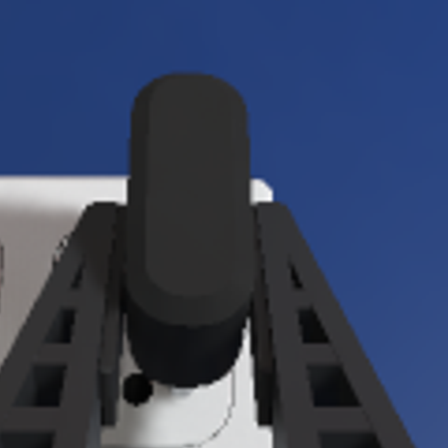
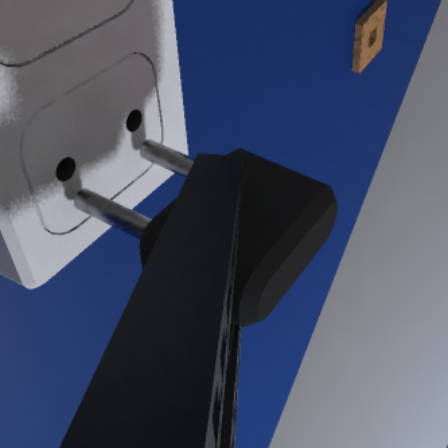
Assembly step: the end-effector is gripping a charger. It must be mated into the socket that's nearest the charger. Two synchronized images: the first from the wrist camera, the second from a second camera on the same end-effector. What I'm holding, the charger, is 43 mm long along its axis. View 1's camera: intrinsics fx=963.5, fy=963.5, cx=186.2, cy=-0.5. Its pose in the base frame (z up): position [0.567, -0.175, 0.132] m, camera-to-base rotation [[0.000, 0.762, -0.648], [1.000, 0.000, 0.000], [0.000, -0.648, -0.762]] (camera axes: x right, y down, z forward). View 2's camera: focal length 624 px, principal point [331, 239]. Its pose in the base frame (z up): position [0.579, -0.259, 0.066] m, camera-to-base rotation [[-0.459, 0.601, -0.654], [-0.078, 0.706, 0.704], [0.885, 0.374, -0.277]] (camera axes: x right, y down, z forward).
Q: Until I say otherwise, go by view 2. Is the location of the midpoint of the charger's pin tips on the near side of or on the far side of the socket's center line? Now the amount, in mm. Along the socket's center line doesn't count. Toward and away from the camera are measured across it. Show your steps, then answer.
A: View 2: leading end at [114, 171], socket at [101, 143]
View 1: leading end at [181, 320], socket at [138, 326]
Let g be the gap along the axis, d the offset away from view 2's camera, and s the offset downward in view 2
s ≈ 4.1 mm
In view 2 it looks 4.2 mm out along the axis: 0.79 g + 0.61 d - 0.01 s = 4.2
In view 1 it looks 6.5 mm across the axis (right is positive): 0.82 d + 0.57 s = 6.5
Solving: g = 1.4 mm, d = 5.1 mm
=> far side, 5.1 mm

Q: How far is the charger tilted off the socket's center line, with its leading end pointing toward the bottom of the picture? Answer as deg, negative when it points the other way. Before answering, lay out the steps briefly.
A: Leading end at [114, 171]
30 mm back along its center line: [239, 229]
If it were straight, that would be at [239, 226]
The difference has a component of 3.2 px toward the bottom of the picture
At about 5.27 px/mm, that's 3.2 / 5.27 = 0.6 mm
Its tail end leans asin(0.6 / 30) = 1° that way, so its leading end points toward the top of the picture
=> -1

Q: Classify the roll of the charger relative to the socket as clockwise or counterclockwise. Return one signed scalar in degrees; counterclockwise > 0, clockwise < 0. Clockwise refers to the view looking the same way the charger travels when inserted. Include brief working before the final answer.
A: Across its leading end, its midline runs from [72, 203] to [151, 143]
Matched to the socket, that would run from [72, 203] to [151, 143]
So it's rolled about 0°
=> 0
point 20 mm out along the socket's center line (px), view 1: [133, 269]
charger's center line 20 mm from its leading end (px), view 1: [184, 263]
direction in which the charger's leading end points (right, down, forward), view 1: [-0.03, 0.65, 0.76]
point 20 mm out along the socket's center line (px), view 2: [185, 179]
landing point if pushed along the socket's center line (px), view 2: [108, 169]
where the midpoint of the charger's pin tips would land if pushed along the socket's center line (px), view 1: [181, 324]

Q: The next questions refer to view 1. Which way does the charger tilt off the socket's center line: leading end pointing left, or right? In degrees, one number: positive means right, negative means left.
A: -2
